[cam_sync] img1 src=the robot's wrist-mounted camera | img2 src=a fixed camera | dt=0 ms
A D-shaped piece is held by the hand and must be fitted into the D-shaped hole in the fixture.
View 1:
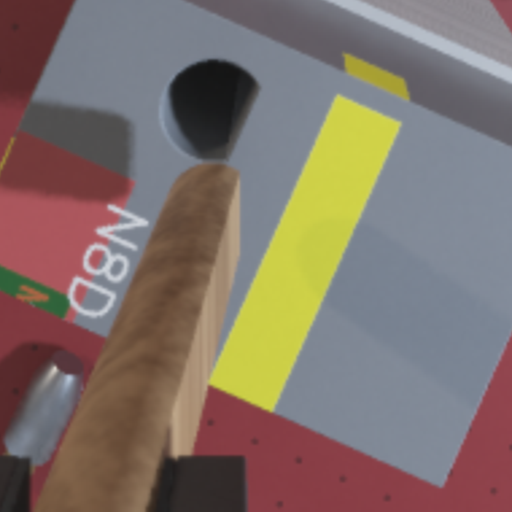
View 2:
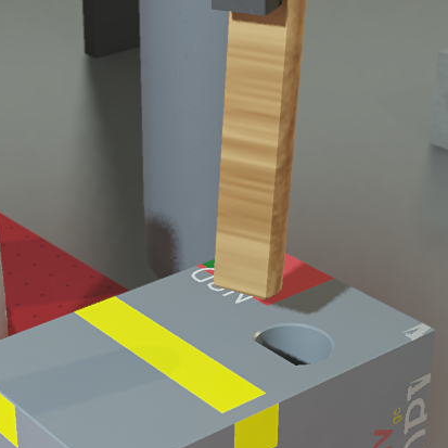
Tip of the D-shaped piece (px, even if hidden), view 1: (213, 207)
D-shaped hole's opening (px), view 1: (212, 111)
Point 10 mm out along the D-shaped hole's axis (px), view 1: (206, 139)
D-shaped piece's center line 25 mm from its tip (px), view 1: (182, 307)
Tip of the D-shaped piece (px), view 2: (247, 287)
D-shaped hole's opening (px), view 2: (292, 343)
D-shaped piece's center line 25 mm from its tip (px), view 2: (256, 163)
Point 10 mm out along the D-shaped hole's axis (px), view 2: (294, 297)
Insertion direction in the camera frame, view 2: [0.04, 0.89, 0.46]
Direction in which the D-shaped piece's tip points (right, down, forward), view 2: [-0.01, 0.91, 0.42]
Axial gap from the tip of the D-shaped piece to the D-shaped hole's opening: 10.2 mm
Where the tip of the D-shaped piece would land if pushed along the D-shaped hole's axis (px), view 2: (246, 334)
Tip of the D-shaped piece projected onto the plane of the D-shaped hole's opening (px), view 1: (219, 174)
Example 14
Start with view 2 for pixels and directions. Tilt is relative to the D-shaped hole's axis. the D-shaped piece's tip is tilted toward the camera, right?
yes
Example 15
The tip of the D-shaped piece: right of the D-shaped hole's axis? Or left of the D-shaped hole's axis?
Left
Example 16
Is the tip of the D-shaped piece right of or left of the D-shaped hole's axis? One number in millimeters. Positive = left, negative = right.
8.8
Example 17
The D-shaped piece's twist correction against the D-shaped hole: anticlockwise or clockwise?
The twist correction is clockwise.
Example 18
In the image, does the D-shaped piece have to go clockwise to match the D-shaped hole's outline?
Yes.
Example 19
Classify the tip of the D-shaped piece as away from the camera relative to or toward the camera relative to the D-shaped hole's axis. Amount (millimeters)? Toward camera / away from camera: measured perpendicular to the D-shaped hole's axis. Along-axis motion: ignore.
2.7 mm away
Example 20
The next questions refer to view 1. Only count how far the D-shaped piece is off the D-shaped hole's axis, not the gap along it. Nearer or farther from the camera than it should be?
farther
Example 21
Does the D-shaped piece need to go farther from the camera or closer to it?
Closer to the camera, by 8.9 mm.
